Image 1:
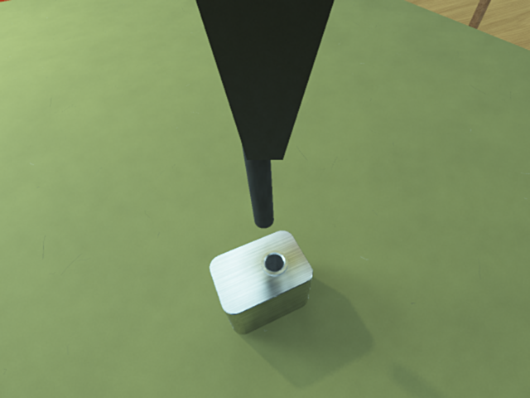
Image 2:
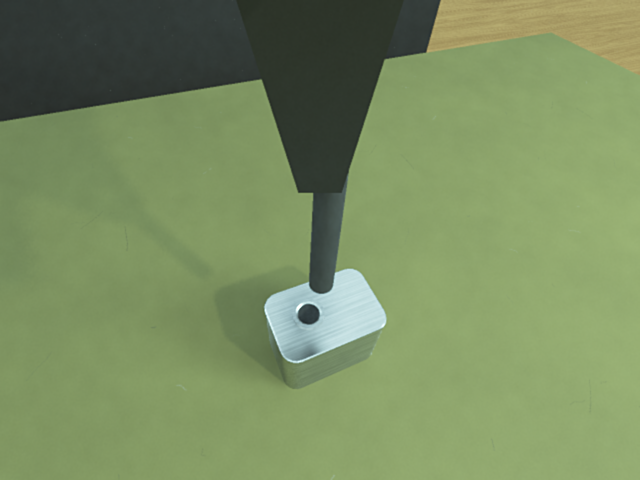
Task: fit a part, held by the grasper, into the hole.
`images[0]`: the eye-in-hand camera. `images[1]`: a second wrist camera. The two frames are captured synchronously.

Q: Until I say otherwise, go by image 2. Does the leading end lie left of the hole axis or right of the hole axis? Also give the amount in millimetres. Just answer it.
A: Right, 3.8 mm

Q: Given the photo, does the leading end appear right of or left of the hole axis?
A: Right

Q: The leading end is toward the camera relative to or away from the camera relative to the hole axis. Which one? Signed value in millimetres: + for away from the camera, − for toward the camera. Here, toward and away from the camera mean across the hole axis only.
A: -4.3

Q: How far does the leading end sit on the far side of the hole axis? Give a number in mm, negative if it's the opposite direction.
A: -4.3

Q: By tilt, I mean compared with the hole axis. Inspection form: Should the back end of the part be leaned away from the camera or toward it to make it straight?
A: The back end should be leaned 4° toward the camera.

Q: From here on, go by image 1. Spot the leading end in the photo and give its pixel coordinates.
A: [264, 219]

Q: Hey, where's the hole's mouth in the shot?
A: [274, 262]

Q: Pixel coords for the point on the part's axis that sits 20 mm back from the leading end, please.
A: [261, 192]

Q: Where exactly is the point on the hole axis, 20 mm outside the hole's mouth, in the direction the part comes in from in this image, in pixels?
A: [273, 241]

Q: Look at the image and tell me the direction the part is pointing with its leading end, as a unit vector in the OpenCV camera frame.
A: [0.05, 0.57, 0.82]

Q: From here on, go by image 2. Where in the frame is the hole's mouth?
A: [308, 313]

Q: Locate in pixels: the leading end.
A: [321, 283]

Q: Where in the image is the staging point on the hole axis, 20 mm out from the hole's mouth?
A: [310, 288]

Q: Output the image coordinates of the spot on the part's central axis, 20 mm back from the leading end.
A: [324, 243]

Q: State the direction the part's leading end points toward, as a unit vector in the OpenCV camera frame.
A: [-0.05, 0.69, 0.73]

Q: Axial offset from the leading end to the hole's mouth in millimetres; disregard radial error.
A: 30.5 mm

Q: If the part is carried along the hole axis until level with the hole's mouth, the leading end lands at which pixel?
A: [317, 323]

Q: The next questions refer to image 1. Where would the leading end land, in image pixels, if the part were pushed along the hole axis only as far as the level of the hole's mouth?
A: [267, 254]

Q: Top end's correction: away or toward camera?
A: away
